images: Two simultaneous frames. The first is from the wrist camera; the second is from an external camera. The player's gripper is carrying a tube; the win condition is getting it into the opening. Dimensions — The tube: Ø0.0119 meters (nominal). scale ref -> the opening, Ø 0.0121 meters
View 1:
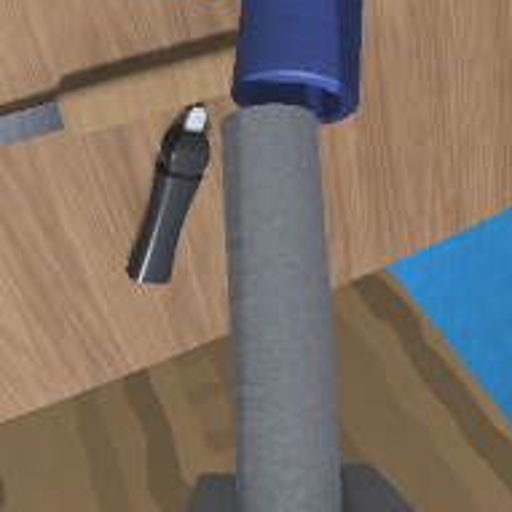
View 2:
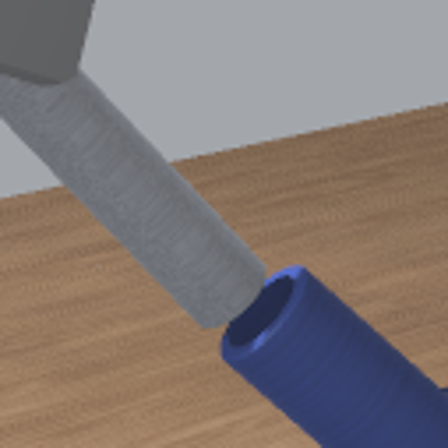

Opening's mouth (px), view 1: (294, 102)
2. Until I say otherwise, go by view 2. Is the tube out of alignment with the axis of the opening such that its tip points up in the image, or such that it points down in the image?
Down
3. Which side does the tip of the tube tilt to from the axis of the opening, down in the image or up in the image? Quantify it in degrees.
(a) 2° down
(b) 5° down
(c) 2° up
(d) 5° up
b
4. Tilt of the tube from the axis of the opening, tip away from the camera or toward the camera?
Away
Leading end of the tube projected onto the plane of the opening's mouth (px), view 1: (270, 96)
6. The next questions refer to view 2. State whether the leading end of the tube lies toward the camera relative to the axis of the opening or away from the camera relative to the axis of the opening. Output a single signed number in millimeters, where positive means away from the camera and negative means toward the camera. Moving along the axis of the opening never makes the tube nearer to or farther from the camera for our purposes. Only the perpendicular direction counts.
+3
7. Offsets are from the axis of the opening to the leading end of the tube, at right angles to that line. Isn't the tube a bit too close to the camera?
No
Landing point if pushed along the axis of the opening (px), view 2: (250, 311)
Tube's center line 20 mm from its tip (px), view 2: (135, 193)
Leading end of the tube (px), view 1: (268, 122)
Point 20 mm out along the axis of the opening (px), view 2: (151, 214)
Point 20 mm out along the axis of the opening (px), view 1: (280, 258)
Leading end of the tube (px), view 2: (231, 294)
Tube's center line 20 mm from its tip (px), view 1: (278, 285)
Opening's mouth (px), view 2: (261, 311)
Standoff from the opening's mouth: 4 mm
